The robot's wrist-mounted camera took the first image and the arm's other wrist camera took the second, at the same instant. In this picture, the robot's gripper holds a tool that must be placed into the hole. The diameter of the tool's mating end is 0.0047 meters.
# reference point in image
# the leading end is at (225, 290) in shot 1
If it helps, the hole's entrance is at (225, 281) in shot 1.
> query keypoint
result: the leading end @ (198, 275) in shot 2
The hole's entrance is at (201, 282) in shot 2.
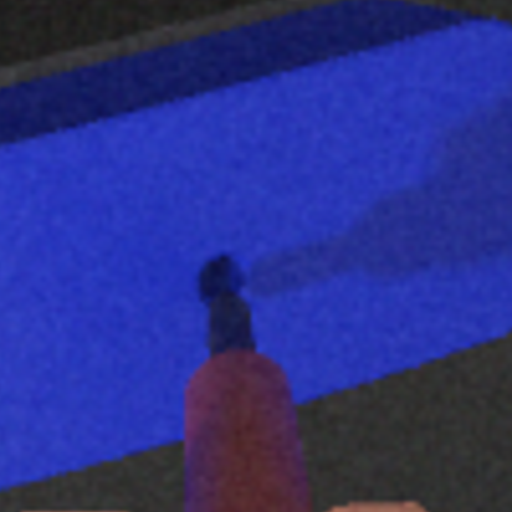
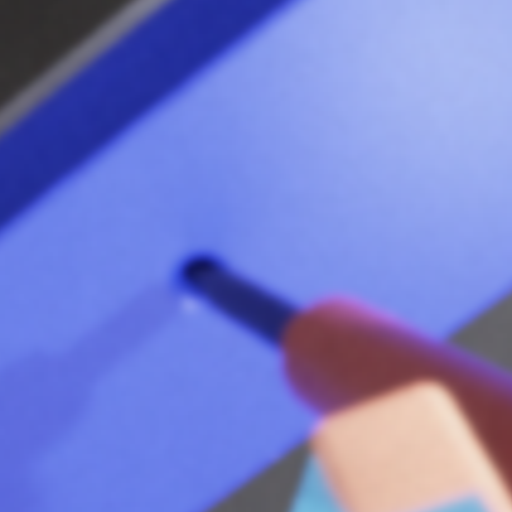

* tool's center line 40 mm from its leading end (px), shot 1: (243, 458)
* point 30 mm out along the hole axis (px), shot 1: (343, 376)
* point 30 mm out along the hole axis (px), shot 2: (253, 444)
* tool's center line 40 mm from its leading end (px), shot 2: (409, 399)
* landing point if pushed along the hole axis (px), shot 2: (198, 274)
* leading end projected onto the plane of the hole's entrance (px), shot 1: (224, 290)
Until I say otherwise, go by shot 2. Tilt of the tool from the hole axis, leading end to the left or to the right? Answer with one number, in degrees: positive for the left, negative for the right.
17.6
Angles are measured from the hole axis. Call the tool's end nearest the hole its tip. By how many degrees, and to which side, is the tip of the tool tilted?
17.6° to the left
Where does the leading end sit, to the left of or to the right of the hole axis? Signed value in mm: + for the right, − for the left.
-0.1
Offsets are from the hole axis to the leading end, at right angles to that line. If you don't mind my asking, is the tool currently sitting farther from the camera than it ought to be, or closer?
closer
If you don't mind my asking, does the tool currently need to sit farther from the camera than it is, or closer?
farther
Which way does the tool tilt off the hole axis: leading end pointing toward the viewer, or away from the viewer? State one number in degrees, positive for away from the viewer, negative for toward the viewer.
7.0
